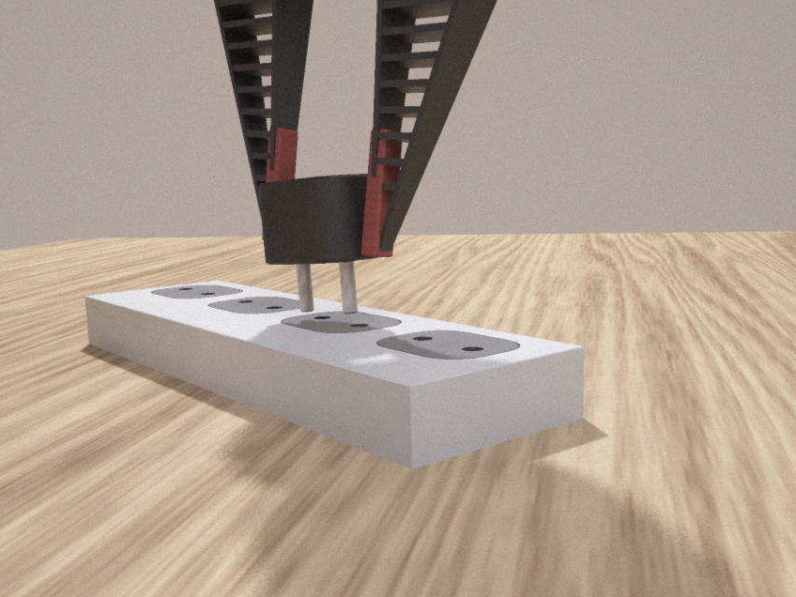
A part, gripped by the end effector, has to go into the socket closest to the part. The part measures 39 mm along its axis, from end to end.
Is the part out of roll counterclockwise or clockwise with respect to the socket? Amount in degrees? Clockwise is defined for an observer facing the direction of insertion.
counterclockwise, 8°
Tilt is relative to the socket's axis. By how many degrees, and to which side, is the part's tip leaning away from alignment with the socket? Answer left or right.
2 degrees, right
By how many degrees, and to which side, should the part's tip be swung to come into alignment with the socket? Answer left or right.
2 degrees, left
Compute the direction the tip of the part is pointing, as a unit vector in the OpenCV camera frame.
[0.08, 0.99, 0.11]
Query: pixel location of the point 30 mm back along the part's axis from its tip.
(319, 210)
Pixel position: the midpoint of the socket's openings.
(340, 321)
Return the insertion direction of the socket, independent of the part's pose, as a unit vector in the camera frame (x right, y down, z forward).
[0.03, 0.99, 0.17]
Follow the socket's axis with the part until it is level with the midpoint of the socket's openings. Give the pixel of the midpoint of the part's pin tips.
(328, 323)
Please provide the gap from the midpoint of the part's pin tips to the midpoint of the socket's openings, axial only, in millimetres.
3.3 mm
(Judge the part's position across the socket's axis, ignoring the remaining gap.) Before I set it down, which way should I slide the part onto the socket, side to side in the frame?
Right
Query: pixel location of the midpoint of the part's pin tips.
(328, 312)
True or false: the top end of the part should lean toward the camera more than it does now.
True
